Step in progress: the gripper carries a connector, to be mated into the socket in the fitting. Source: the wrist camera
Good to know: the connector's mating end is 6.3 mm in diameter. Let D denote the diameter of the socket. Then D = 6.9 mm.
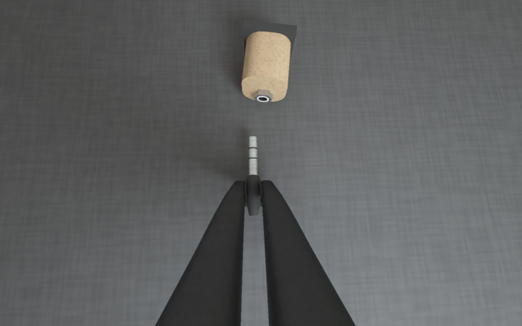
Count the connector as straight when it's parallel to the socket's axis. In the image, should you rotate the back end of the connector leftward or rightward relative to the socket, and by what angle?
Leftward, 6°
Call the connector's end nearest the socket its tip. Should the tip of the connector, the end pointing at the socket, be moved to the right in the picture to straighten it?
Yes
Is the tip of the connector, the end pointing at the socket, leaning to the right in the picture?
No
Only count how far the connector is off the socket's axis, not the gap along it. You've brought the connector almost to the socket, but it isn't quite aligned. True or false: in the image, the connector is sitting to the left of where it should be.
True
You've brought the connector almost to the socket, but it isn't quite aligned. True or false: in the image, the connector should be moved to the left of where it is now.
False
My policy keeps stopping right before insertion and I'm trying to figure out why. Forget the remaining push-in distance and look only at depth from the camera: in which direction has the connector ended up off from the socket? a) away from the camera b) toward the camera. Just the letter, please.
a
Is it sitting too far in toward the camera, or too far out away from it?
Too far out away from it
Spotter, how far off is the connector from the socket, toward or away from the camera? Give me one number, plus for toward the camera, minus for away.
-3.8 mm
